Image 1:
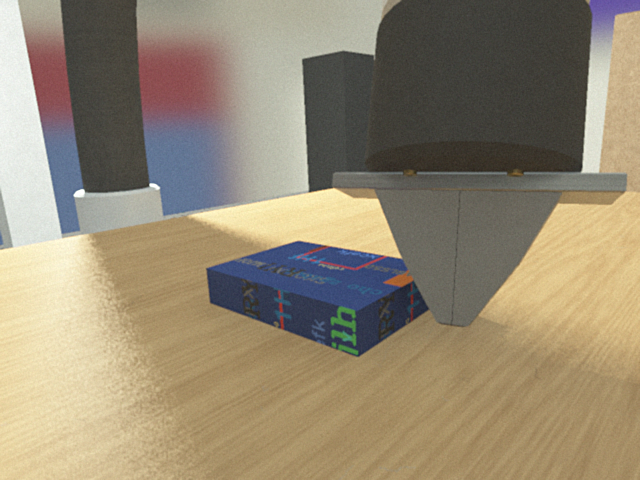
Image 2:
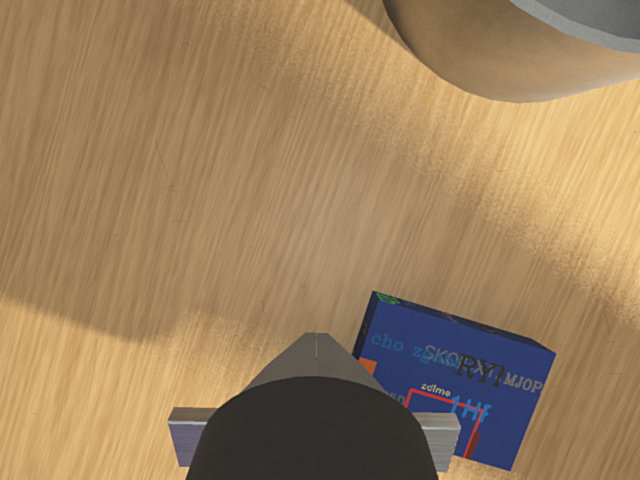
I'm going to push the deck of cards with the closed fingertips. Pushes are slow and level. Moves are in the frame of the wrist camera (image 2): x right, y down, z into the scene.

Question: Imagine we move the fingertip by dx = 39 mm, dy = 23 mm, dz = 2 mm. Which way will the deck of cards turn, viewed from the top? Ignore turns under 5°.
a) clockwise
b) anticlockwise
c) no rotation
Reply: b
